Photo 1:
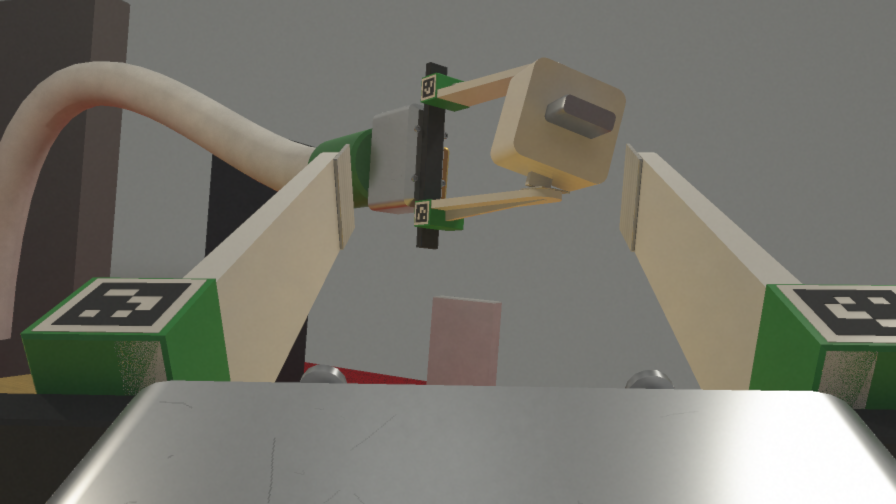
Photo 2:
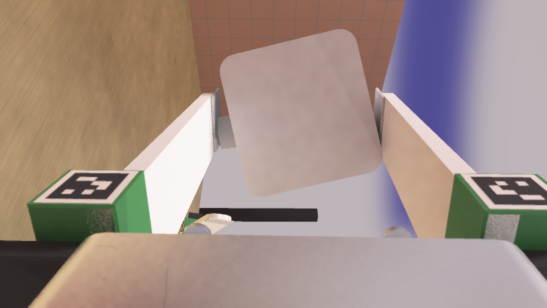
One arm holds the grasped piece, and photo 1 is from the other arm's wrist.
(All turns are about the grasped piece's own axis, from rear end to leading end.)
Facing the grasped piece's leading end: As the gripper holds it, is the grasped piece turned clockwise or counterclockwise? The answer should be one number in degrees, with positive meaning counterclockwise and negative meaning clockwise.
-13

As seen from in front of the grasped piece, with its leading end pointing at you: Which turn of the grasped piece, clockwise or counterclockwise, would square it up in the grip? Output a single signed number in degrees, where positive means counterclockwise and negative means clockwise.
13
